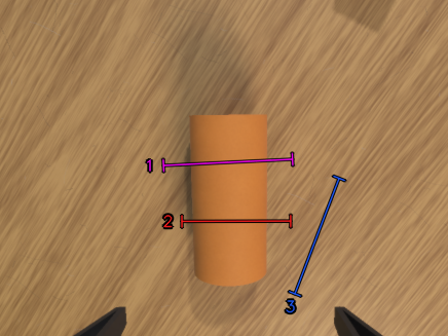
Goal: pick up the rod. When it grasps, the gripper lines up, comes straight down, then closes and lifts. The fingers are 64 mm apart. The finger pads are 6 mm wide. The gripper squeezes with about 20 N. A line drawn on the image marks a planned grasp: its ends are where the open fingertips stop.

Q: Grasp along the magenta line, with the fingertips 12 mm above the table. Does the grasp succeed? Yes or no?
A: Yes
